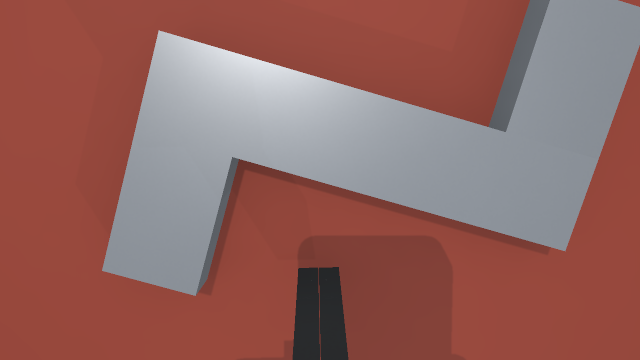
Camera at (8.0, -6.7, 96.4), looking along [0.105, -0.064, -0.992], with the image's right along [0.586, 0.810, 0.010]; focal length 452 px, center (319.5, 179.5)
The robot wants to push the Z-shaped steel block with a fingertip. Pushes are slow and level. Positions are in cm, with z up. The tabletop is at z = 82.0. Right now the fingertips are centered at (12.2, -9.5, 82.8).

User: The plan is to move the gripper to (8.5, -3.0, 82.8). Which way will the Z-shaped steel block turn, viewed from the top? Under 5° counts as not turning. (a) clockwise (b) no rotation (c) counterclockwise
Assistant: c
